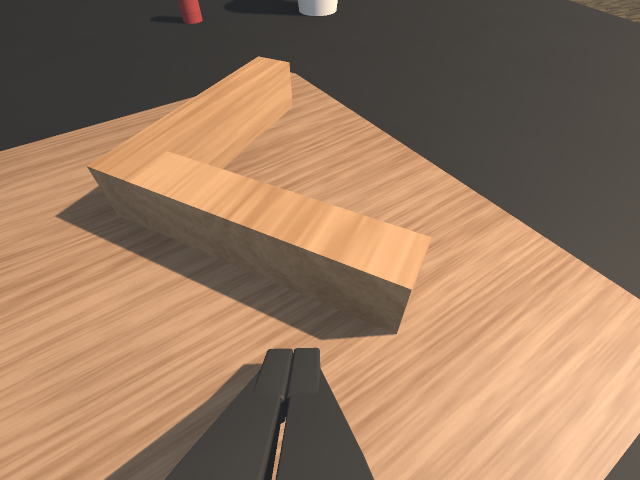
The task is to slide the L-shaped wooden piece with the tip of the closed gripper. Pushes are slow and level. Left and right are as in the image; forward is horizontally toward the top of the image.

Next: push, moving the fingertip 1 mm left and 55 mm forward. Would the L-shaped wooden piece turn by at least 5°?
Yes

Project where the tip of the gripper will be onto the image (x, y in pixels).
[297, 244]

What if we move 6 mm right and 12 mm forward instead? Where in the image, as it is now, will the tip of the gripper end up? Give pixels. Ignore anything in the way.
[309, 328]
